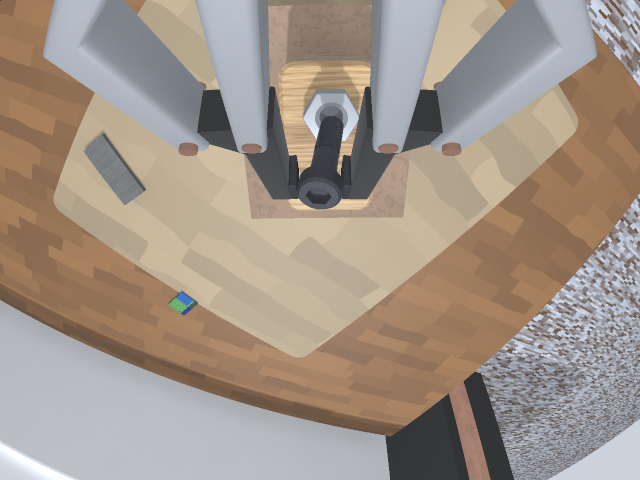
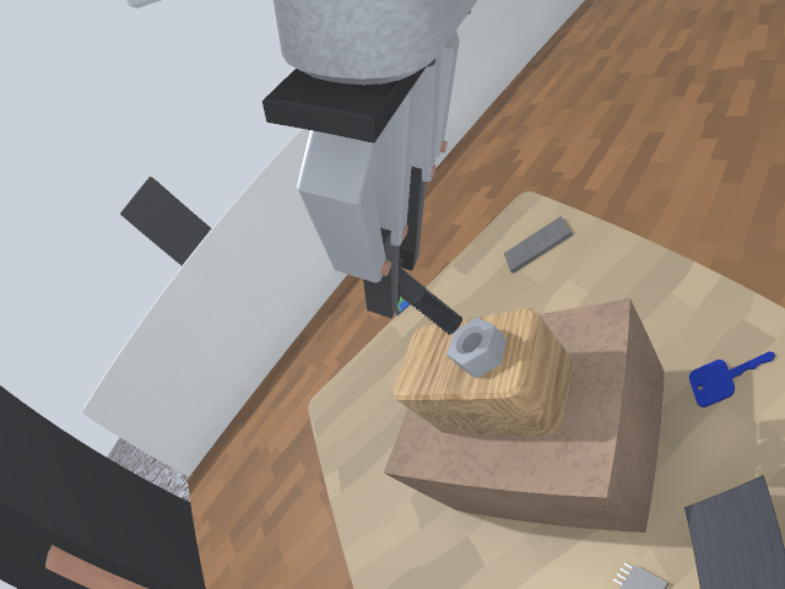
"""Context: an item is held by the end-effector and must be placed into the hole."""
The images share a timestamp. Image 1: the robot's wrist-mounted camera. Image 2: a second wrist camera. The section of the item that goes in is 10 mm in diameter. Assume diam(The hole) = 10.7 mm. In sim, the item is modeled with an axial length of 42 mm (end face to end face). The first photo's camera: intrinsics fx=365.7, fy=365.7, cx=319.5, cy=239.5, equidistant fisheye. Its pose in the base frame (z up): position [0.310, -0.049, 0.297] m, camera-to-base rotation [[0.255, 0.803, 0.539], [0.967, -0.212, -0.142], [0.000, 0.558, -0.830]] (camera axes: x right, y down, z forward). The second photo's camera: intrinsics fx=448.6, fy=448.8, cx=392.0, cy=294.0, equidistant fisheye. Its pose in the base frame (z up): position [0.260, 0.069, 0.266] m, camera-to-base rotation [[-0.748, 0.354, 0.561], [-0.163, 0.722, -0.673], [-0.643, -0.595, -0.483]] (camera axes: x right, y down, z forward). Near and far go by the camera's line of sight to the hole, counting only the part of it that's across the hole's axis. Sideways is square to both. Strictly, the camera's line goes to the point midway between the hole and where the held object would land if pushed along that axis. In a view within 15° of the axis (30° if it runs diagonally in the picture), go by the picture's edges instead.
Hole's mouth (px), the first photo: (331, 118)
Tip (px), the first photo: (332, 124)
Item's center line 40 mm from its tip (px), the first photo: (319, 191)
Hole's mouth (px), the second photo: (469, 340)
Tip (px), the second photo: (455, 326)
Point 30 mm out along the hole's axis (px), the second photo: (429, 300)
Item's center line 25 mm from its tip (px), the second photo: (411, 290)
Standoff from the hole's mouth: 0.0111 m
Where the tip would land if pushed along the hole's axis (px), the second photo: (469, 340)
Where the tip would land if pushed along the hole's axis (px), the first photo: (331, 118)

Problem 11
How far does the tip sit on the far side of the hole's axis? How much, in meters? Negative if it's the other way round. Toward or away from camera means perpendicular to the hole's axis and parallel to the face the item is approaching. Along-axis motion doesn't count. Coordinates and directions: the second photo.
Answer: 0.0000

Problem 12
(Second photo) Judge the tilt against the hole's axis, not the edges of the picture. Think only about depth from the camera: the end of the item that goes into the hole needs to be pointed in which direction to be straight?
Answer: Away from the camera

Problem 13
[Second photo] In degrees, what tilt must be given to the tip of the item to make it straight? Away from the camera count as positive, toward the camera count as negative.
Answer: +20°
